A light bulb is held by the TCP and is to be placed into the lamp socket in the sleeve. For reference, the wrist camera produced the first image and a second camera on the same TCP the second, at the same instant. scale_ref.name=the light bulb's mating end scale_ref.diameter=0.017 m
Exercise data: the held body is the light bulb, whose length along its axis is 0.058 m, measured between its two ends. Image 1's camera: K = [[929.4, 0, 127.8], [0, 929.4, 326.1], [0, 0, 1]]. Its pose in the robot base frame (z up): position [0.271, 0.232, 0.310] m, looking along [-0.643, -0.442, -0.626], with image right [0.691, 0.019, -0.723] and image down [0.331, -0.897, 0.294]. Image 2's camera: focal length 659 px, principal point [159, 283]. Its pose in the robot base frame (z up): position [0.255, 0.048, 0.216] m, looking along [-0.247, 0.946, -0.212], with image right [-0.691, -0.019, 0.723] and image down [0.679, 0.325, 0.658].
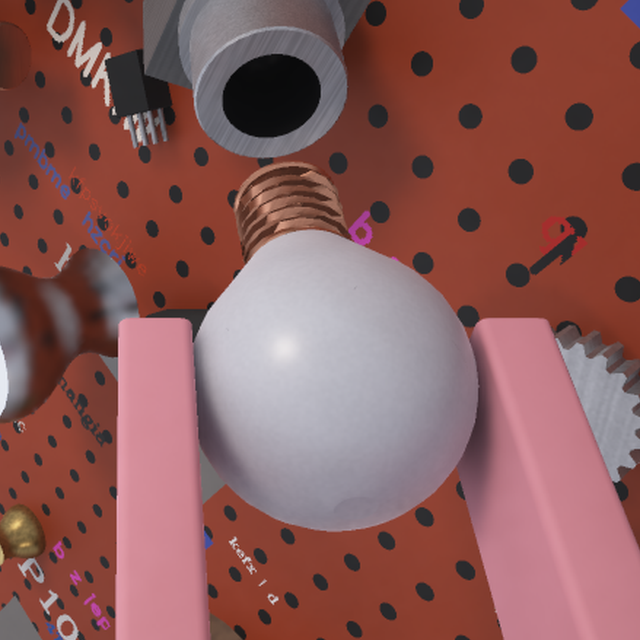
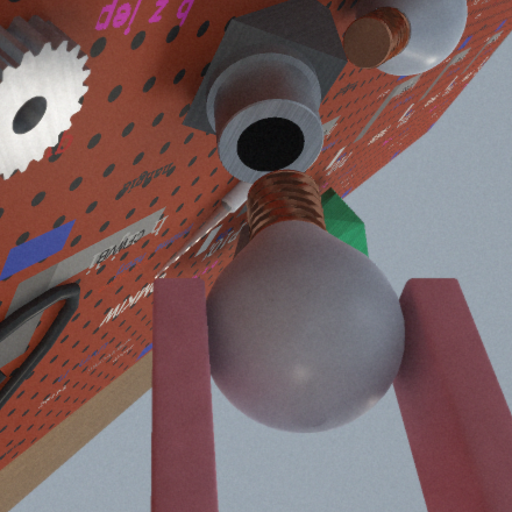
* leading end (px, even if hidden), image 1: [284, 198]
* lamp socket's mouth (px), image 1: [271, 97]
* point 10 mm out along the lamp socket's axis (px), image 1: [277, 131]
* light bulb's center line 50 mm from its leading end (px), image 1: [343, 454]
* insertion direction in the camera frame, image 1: [0.00, -0.74, 0.67]
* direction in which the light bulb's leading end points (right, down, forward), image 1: [-0.04, -0.74, 0.67]
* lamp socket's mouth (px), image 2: [270, 145]
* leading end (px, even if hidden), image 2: [282, 195]
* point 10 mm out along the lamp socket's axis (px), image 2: [274, 170]
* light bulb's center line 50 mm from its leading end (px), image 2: [305, 380]
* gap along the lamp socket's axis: 23.3 mm
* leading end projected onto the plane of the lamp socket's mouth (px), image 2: [271, 134]
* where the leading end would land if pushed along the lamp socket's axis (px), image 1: [270, 114]
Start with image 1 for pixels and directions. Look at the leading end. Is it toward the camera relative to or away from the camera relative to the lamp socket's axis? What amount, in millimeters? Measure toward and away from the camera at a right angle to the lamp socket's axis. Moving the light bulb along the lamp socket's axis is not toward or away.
away, 3.5 mm
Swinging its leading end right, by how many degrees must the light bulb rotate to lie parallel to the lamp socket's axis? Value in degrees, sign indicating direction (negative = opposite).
2.1
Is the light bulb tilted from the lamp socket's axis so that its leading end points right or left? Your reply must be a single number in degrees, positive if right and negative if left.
-2.1
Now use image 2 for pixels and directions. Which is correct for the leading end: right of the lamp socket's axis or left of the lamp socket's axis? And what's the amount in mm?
right, 0.8 mm
